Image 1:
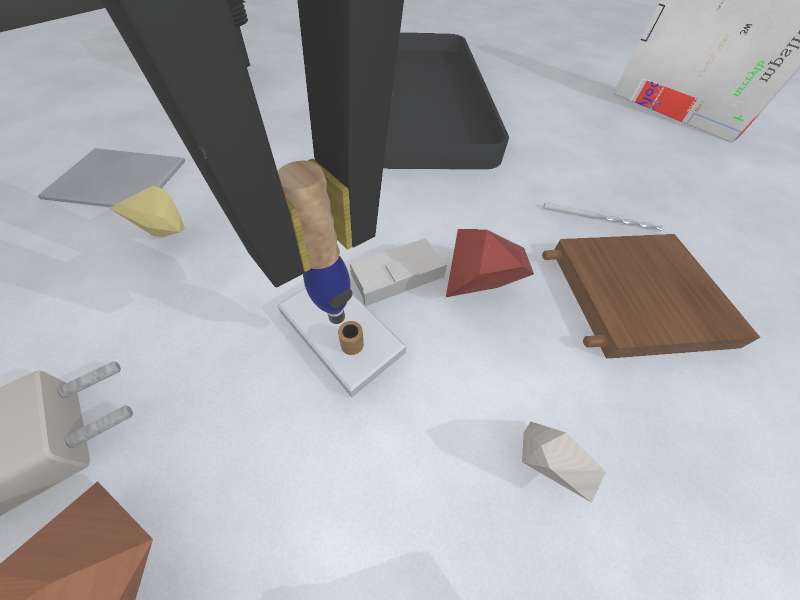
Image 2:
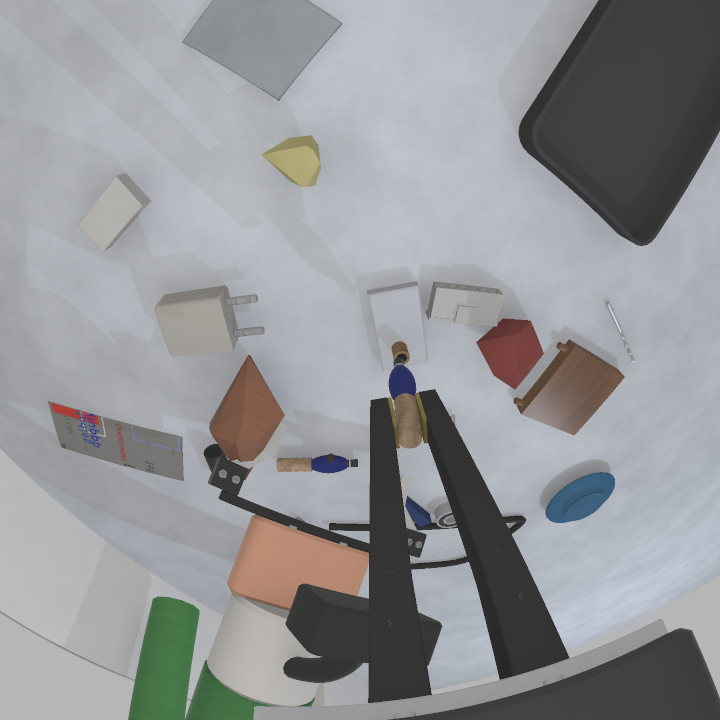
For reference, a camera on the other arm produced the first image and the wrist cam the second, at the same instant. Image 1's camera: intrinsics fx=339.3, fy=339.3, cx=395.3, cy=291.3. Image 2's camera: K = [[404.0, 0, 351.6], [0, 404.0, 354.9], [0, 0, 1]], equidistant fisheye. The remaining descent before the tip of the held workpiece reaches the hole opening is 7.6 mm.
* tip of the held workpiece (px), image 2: (398, 361)
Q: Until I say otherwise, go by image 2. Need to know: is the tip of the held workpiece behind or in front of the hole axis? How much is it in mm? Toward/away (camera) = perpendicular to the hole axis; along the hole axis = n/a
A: in front, 3.6 mm
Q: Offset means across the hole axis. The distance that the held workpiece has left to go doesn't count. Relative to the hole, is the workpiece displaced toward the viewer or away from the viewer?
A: Toward the viewer
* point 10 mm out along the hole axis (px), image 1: (348, 316)
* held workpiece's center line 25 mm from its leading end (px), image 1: (324, 271)
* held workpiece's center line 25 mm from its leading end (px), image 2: (403, 392)
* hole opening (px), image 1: (350, 331)
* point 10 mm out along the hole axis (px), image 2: (404, 368)
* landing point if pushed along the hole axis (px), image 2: (396, 353)
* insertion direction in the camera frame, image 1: [-0.03, 0.60, 0.80]
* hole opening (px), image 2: (401, 358)
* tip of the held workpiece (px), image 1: (337, 317)
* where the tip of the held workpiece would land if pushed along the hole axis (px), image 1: (339, 328)
